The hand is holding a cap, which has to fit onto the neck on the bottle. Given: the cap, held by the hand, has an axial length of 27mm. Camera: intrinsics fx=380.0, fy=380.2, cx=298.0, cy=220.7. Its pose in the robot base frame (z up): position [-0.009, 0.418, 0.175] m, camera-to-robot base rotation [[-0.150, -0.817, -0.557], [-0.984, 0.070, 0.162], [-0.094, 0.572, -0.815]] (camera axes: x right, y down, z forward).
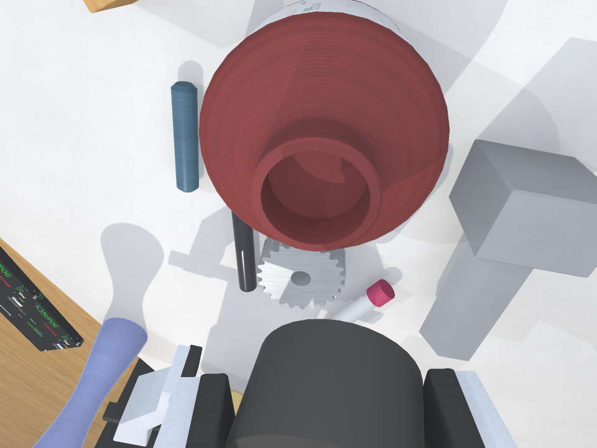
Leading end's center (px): (337, 372)
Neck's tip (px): (314, 201)
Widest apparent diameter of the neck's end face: 129 px
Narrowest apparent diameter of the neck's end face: 109 px
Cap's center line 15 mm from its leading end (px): (328, 429)
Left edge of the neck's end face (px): (251, 198)
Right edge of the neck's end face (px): (379, 204)
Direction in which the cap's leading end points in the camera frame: [0.23, -0.58, 0.78]
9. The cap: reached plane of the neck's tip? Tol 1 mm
No
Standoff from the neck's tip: 30.9 mm
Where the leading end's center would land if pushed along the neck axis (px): (338, 289)
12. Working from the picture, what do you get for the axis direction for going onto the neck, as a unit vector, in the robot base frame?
[0.00, 0.00, -1.00]
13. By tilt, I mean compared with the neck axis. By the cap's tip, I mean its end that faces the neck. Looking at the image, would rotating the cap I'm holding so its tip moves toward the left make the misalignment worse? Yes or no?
No
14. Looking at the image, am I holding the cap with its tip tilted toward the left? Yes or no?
No
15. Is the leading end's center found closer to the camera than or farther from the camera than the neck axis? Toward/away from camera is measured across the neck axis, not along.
Farther
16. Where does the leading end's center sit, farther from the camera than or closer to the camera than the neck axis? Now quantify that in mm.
Farther, 34.0 mm
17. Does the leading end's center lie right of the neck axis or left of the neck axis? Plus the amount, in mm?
Right, 8.6 mm
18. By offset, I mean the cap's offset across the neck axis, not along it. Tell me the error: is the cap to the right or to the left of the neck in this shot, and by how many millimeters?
To the right, 8.6 millimeters
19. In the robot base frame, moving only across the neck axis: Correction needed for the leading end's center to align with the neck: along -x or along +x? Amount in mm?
+x, 34.8 mm
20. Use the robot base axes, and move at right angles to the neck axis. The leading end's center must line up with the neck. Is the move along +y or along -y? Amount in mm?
+y, 3.6 mm
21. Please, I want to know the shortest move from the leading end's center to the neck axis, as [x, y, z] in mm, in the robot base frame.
[34.8, 3.6, 0.0]
